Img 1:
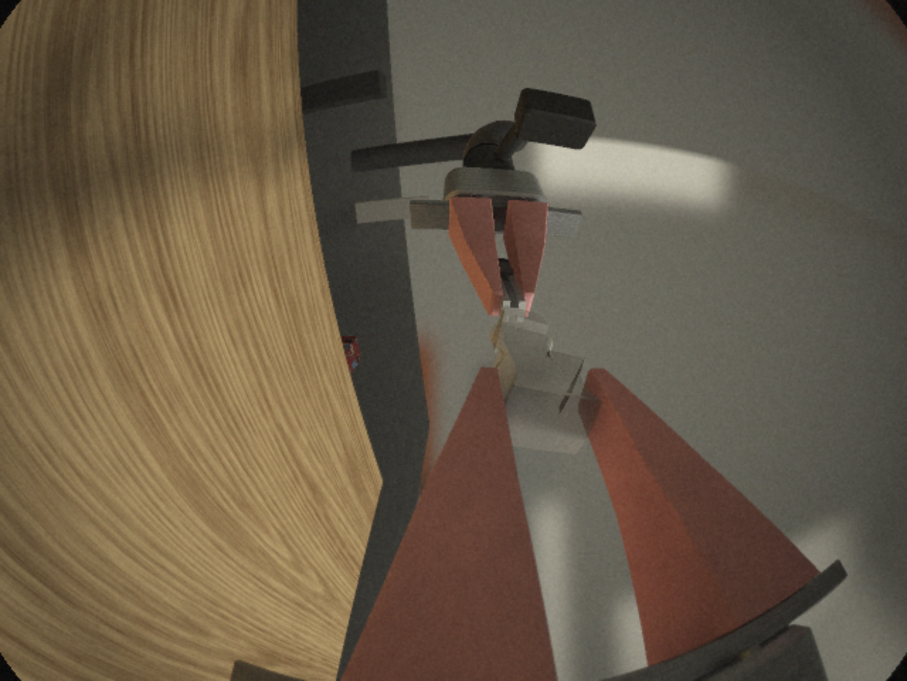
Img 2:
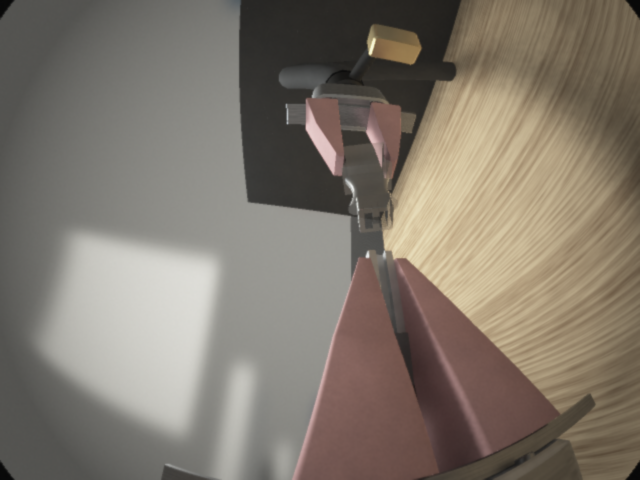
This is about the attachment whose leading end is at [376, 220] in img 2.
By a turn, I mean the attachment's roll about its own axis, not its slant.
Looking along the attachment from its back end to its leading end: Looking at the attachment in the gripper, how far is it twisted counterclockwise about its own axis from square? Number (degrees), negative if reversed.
-12.8
